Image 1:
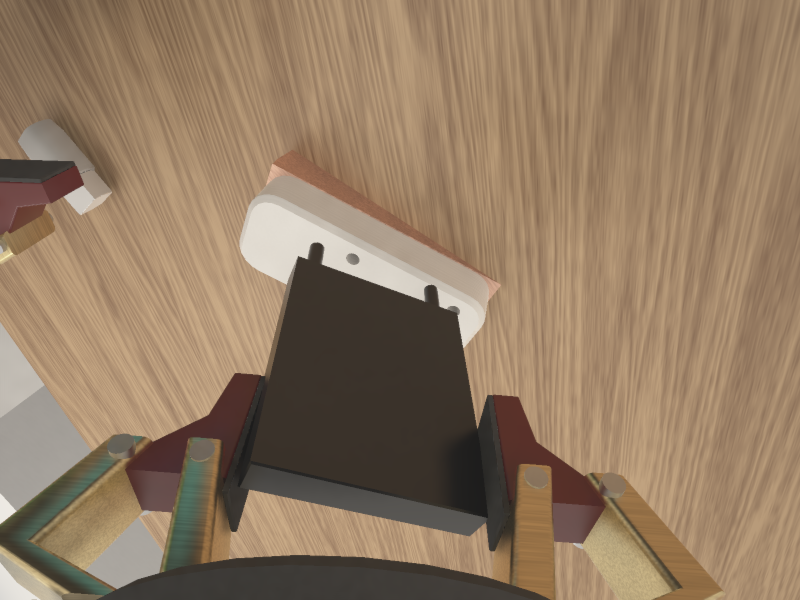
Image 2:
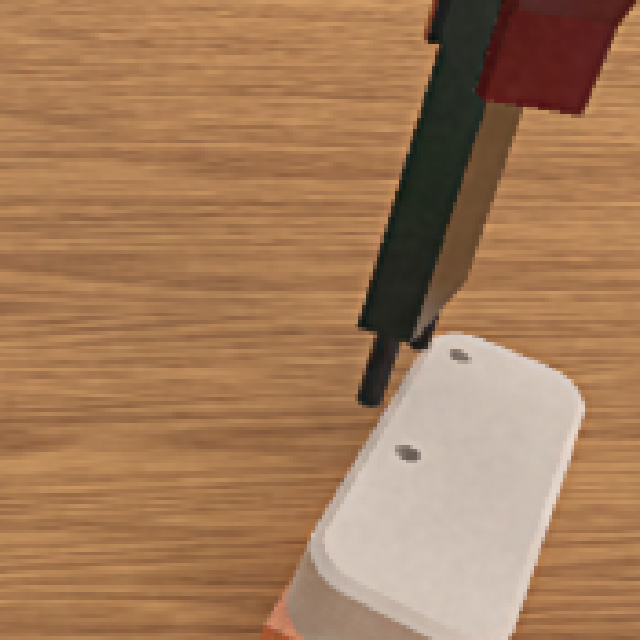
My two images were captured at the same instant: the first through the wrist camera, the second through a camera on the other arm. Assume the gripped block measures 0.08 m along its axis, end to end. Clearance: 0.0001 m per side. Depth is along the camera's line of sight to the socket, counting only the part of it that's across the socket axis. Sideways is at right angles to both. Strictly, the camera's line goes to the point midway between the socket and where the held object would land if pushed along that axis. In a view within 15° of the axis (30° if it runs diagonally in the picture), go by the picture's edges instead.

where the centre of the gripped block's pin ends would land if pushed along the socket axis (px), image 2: (378, 412)
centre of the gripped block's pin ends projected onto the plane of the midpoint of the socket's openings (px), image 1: (383, 252)
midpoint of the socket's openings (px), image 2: (435, 401)
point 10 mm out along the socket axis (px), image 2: (453, 361)

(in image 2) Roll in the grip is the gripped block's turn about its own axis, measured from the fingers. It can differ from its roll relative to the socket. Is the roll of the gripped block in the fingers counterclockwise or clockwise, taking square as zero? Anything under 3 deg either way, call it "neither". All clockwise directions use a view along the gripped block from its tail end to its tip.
clockwise

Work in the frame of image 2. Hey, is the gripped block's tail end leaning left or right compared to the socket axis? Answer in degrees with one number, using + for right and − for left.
-5.8
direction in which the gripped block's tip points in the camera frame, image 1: [-0.02, -0.63, 0.77]
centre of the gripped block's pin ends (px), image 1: (375, 268)
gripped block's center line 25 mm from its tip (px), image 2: (434, 245)

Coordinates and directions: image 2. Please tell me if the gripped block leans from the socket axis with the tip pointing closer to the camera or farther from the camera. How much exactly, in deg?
13.7 deg closer

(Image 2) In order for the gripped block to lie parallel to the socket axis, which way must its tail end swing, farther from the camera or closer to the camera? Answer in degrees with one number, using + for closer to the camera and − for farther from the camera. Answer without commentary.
13.7
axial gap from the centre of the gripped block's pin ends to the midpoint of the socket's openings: 9.5 mm
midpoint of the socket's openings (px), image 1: (403, 285)

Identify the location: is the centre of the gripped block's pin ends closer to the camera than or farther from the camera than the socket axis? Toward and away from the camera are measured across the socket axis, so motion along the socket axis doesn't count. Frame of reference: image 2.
closer

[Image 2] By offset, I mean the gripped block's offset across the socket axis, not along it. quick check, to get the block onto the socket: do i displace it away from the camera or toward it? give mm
away from the camera, 11.2 mm
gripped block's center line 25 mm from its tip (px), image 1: (374, 320)
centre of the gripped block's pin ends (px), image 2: (394, 373)
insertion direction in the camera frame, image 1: [0.23, -0.62, 0.75]

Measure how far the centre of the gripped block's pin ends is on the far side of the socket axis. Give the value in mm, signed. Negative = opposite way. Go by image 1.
-9.7
